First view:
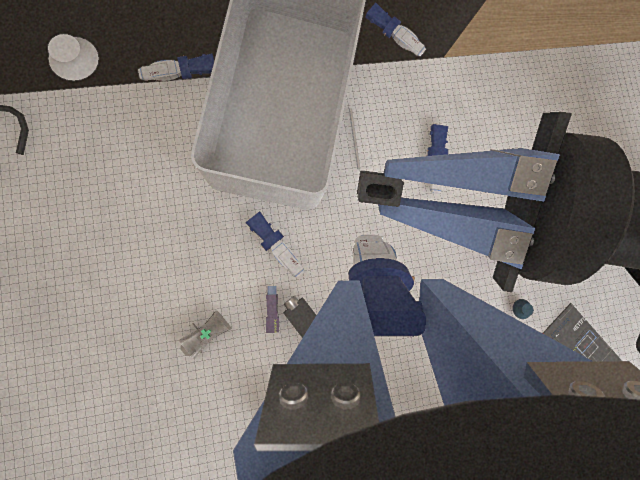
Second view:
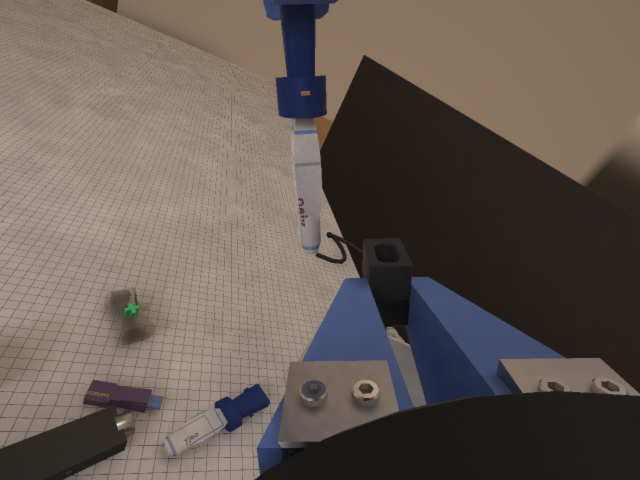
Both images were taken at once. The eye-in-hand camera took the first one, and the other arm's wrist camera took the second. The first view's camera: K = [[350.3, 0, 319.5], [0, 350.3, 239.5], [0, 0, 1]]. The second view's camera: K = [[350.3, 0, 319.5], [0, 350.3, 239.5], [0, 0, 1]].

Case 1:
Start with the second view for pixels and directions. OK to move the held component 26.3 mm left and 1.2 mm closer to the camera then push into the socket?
Not yet. That move goes the wrong way. Swing the held component's back end 2 deg farther from the camera, pivoting on its tip. Twist it 8 deg clockwise, as seen from its back end. Shift the held component 26.3 mm right and 1.2 mm closer to the camera. Then slide it straight in.
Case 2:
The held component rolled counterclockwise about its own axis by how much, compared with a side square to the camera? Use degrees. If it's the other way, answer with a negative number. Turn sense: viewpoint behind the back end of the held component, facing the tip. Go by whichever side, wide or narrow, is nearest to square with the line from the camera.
5
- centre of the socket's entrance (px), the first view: x=380, y=191
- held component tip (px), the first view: x=368, y=238
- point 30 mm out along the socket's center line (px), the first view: x=387, y=205
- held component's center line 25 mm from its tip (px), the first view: x=373, y=256
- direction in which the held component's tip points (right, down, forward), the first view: [0.03, -0.34, 0.94]
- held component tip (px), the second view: x=310, y=247
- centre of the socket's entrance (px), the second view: x=385, y=251
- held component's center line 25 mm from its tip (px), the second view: x=306, y=178
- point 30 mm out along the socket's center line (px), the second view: x=390, y=163
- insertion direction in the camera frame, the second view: [0.03, 0.92, 0.39]
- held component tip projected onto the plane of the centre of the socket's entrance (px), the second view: x=310, y=249
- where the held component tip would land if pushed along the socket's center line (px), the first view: x=367, y=238
